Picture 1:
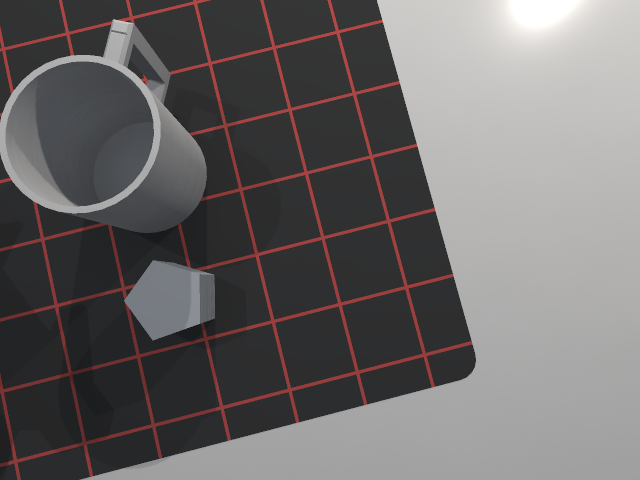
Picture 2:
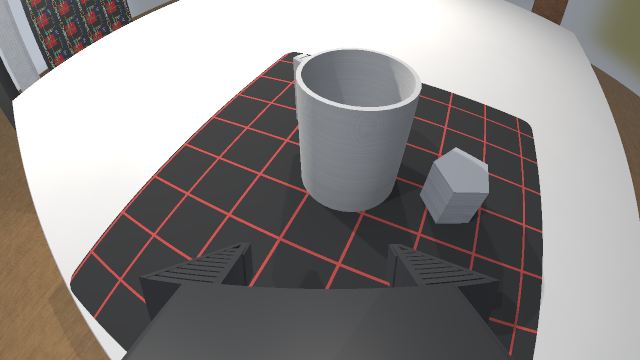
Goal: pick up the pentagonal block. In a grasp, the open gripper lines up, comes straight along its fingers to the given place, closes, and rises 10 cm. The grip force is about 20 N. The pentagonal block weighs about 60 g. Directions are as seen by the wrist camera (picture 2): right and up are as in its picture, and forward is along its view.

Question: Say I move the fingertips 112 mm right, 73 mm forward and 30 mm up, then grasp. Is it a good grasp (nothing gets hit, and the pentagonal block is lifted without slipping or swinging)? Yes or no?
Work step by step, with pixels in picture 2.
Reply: Open fingertips: (421, 192) and (495, 192)
Their height above the table: 25 mm
Way in: clear.
The fingers overlap it by 22 mm from their tips.
Width at the pads: 42 mm
Once gripped, the pads press on it about 20° from head-on.
Weight: about 60 g
Center of mass: (455, 187)
The pads can hold that.
Answer: Yes
